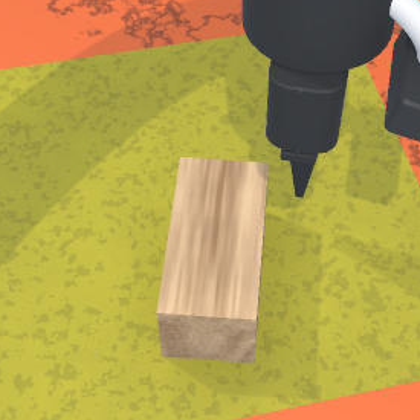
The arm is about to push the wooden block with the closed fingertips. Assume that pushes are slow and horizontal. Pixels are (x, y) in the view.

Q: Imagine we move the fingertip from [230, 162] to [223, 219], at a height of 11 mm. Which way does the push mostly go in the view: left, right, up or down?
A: down

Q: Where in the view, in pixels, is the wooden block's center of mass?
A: [216, 257]

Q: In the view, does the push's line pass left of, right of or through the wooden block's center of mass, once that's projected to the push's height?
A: Through it

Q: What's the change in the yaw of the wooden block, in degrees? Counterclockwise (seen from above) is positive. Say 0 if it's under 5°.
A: 0
